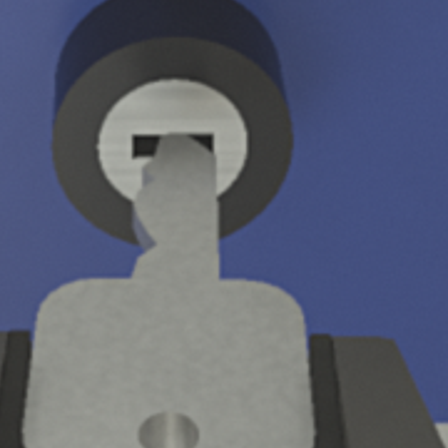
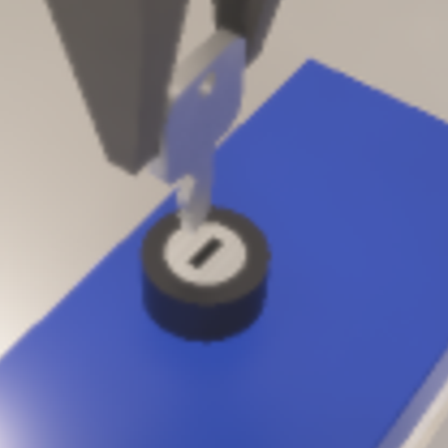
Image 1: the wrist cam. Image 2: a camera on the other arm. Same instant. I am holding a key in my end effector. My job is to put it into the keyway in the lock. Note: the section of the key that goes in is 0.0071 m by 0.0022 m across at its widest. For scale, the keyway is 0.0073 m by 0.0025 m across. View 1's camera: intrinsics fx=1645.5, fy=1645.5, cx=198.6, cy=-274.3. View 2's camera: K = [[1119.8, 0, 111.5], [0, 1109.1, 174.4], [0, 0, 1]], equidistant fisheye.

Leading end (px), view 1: (173, 145)
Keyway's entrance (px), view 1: (173, 145)
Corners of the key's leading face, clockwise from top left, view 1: (161, 134), (186, 134), (185, 156), (161, 156)
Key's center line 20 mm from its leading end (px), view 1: (170, 305)
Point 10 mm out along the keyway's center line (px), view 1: (177, 211)
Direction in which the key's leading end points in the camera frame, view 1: [0.00, -0.35, 0.94]
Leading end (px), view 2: (191, 227)
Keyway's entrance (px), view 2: (205, 252)
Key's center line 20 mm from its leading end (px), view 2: (195, 146)
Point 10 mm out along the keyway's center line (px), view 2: (207, 212)
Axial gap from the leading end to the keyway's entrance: 4.5 mm
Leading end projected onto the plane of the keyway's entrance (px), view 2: (191, 245)
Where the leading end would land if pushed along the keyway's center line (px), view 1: (171, 117)

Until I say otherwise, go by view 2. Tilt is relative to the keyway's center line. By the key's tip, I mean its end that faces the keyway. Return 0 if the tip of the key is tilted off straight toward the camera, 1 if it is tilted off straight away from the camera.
1

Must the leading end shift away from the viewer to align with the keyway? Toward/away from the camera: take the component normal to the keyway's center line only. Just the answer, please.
No

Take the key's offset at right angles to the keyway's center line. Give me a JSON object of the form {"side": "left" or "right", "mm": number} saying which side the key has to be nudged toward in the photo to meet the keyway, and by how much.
{"side": "right", "mm": 2.4}

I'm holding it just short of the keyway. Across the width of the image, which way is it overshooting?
To the left.
